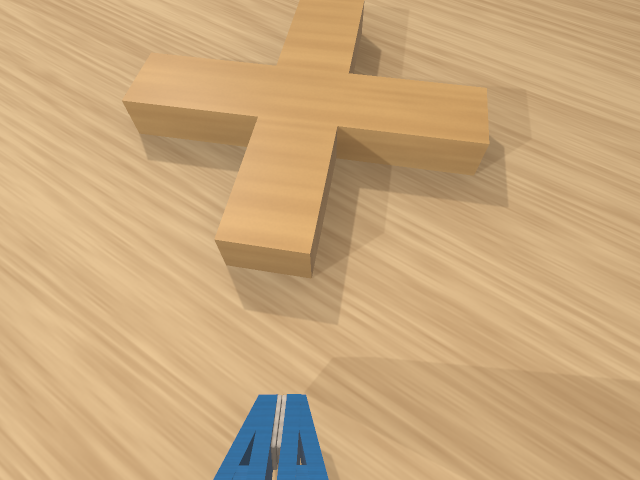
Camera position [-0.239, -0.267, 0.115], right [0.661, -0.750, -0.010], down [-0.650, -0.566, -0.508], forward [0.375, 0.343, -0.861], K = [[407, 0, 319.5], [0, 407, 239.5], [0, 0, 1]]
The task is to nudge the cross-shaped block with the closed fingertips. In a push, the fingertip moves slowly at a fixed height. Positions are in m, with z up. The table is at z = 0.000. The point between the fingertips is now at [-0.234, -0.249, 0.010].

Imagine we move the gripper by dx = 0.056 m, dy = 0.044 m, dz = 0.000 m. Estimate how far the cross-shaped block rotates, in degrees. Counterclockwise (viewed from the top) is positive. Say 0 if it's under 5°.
0

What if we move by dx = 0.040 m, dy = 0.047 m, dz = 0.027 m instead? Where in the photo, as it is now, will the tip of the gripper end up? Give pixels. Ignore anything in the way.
[251, 141]

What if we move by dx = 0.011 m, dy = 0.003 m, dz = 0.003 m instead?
[306, 359]

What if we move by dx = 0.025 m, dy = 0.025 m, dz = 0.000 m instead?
[281, 274]
